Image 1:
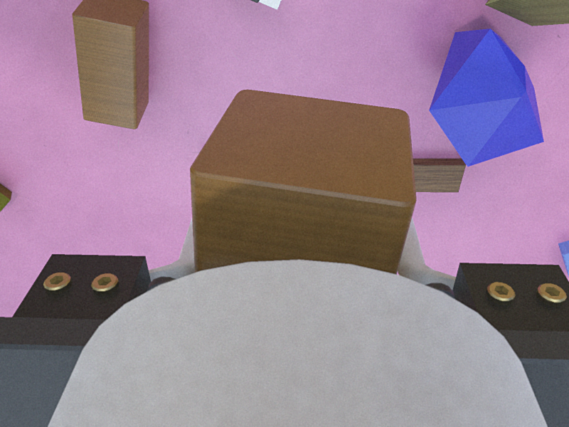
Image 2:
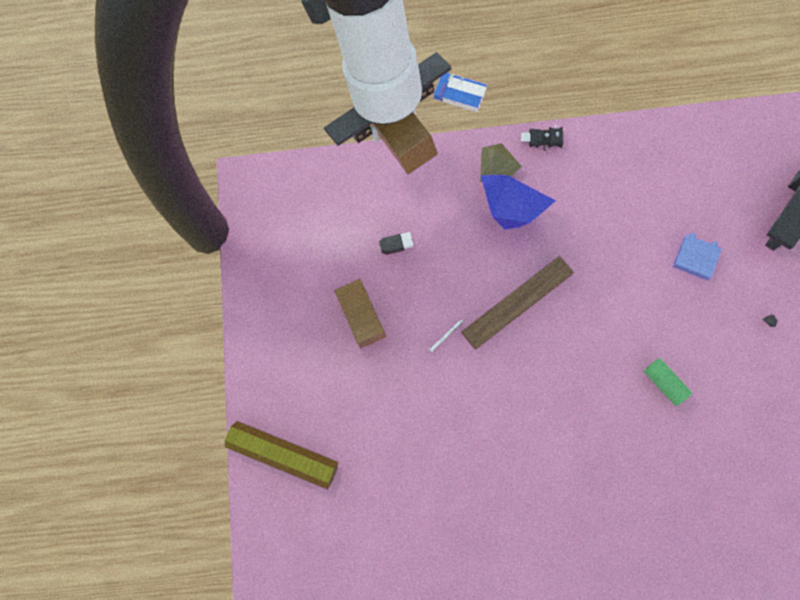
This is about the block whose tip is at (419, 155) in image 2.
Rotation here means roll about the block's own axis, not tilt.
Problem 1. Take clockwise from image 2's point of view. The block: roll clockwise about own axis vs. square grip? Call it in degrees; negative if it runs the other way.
-7
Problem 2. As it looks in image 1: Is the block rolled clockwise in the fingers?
Yes
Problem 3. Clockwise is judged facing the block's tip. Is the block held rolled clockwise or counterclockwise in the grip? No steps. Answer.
Counterclockwise
